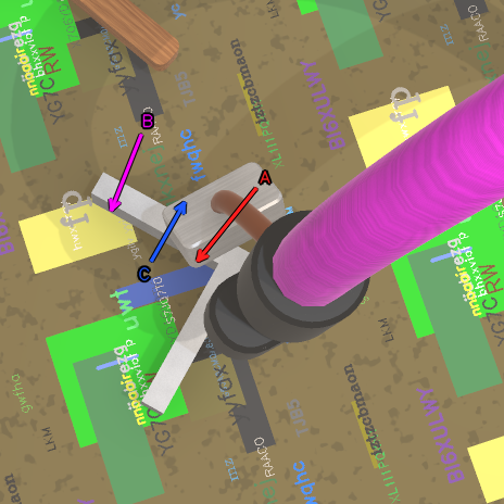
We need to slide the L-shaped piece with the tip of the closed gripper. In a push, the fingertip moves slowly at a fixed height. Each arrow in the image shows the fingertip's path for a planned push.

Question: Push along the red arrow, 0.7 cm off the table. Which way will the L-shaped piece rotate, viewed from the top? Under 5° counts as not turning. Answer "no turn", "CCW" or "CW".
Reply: no turn
